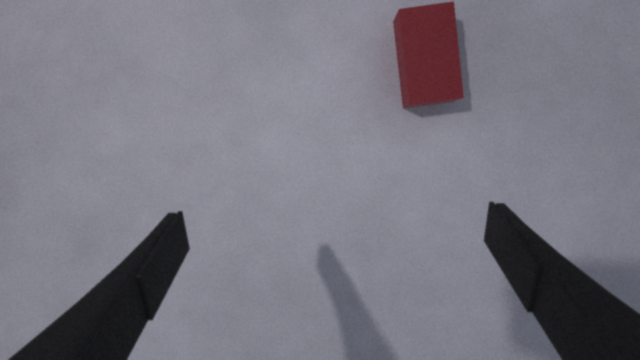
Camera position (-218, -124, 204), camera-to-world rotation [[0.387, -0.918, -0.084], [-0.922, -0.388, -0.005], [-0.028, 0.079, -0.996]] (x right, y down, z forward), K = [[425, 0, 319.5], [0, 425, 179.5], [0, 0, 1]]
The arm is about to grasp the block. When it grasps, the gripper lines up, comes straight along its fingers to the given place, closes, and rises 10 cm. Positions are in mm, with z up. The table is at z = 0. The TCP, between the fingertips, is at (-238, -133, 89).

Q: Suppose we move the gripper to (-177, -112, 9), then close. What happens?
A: A finger hits the block on the way in.

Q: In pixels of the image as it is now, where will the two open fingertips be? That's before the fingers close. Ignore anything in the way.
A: (252, 54) and (435, 47)

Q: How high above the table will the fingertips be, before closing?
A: 9 mm
